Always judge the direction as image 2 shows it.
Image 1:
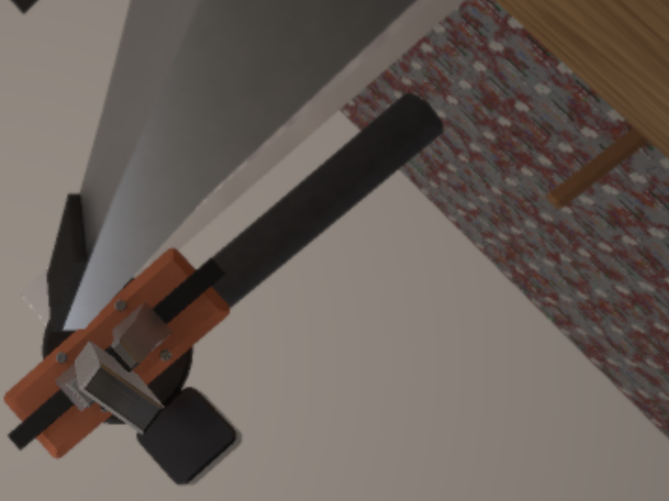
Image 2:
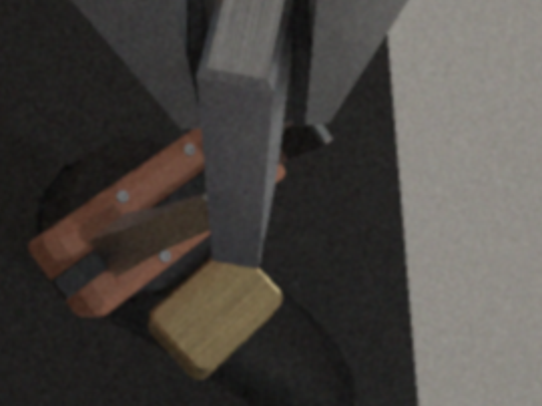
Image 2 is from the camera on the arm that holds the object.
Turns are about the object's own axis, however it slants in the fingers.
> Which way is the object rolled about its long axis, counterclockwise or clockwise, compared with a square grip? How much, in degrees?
clockwise, 12°
